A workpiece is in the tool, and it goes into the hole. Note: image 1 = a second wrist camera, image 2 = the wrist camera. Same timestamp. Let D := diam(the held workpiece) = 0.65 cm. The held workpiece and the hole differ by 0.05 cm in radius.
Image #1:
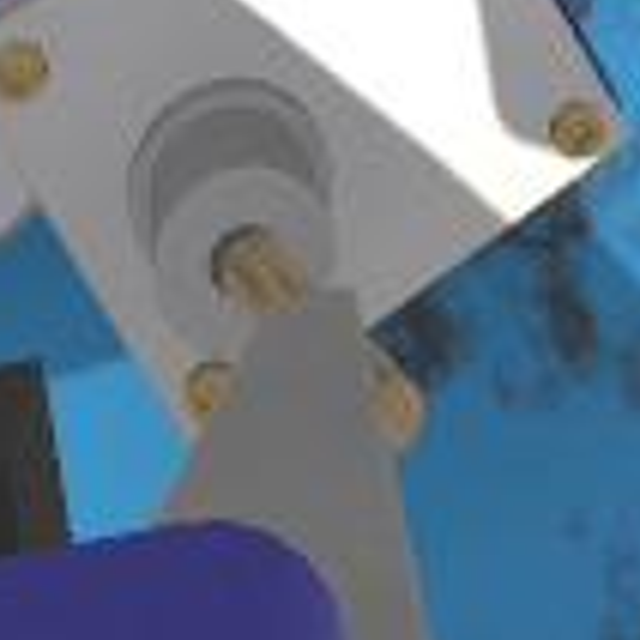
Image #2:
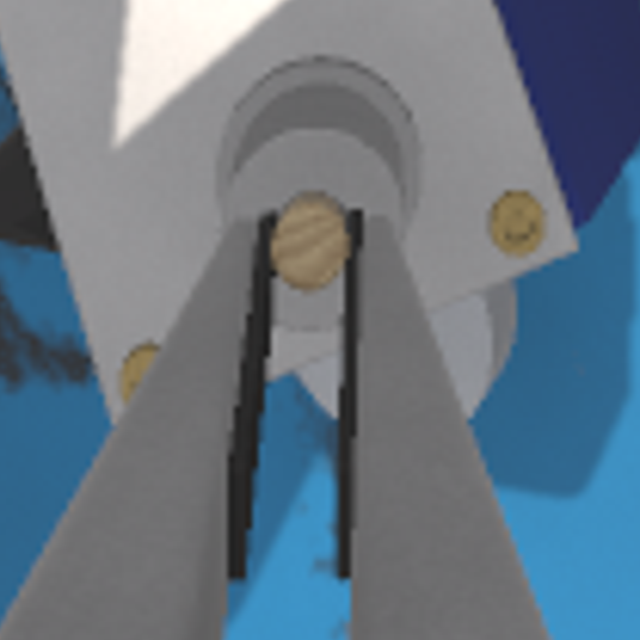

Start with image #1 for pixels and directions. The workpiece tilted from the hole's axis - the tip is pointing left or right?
left
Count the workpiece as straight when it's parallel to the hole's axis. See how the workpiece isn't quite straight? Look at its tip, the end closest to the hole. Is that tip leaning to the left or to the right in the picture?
Left
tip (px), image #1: (250, 265)
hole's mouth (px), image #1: (244, 261)
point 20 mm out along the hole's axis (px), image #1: (265, 366)
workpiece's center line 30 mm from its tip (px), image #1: (378, 405)
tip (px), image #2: (312, 228)
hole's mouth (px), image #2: (312, 230)
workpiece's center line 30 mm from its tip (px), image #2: (309, 245)
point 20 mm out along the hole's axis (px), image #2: (303, 312)
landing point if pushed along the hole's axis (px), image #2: (313, 225)
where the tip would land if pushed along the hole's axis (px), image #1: (249, 260)
